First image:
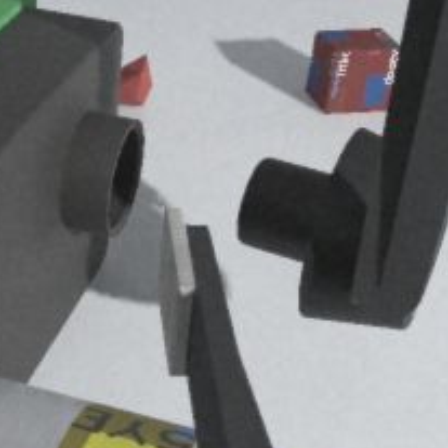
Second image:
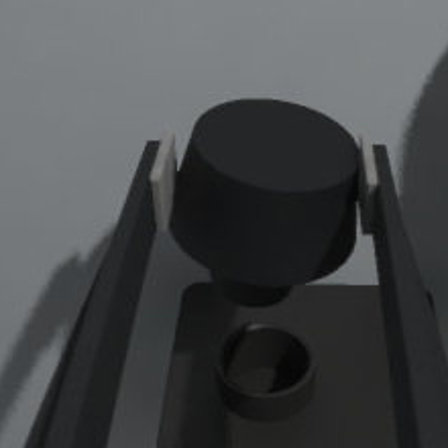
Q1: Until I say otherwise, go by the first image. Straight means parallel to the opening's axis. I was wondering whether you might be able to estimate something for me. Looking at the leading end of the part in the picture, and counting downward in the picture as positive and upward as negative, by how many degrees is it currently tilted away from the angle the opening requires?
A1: -4°
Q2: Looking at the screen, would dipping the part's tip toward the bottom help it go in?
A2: Yes
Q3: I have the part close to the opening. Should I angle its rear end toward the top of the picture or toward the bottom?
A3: Top
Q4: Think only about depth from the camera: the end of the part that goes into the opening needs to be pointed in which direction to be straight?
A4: Toward the camera
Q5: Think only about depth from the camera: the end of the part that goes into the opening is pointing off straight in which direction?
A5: Away from the camera
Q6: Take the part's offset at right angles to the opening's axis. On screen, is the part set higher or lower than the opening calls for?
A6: higher
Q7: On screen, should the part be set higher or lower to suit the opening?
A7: lower
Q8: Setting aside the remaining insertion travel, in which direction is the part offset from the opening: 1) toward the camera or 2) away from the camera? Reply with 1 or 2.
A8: 2
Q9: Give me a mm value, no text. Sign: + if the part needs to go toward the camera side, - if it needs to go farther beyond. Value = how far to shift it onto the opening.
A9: 2.9
